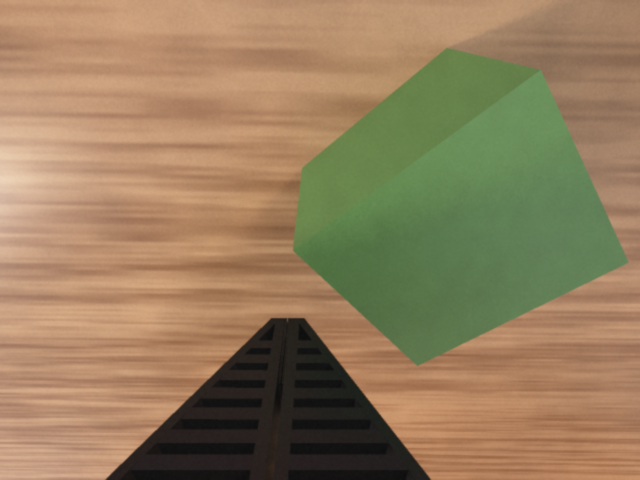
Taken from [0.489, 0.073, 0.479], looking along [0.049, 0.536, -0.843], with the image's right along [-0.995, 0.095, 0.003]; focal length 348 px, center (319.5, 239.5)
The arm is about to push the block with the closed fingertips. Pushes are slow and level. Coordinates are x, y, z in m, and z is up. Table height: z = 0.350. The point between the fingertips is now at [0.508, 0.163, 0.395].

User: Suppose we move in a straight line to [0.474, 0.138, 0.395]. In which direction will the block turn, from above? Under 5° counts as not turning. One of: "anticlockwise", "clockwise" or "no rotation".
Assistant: no rotation
